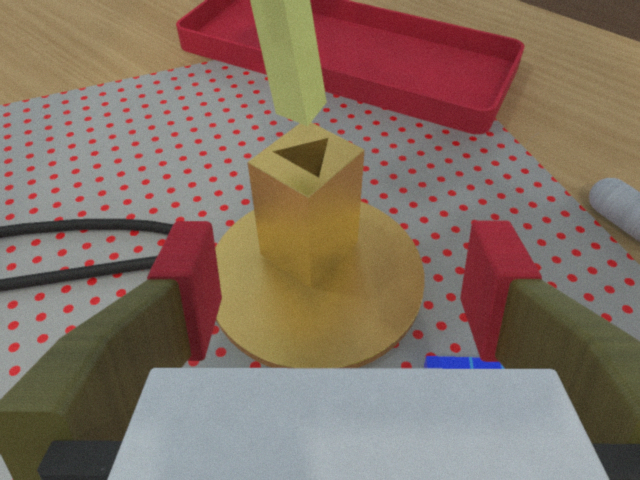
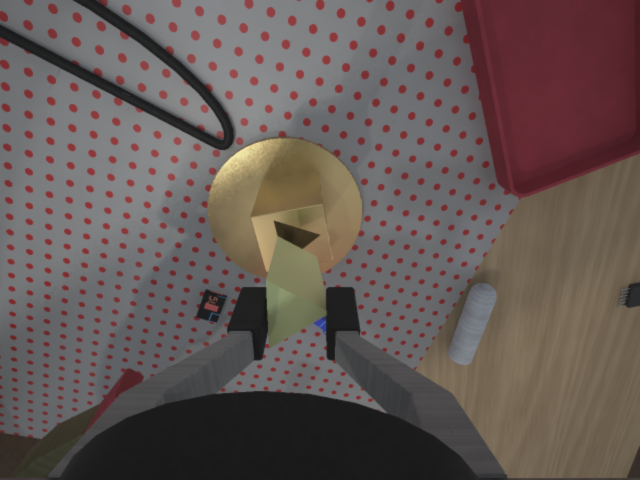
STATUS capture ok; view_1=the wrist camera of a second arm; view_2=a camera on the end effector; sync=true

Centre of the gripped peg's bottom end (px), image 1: (303,113)
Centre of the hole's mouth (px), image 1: (306,155)
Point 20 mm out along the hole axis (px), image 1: (305,117)
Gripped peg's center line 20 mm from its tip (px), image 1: (294,65)
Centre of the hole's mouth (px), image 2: (292,239)
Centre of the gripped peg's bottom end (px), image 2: (291,257)
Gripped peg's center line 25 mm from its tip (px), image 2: (290,271)
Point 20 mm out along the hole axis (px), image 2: (292,257)
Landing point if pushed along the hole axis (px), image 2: (292,238)
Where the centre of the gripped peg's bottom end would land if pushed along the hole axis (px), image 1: (304,154)
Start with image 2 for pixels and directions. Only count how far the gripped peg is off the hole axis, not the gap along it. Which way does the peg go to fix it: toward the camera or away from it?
Away from the camera, 1.0 mm.
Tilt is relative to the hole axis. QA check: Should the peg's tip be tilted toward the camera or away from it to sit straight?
The tip should be tilted 15.6° toward the camera.
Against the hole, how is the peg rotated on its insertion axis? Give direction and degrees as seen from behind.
Clockwise 10.1°
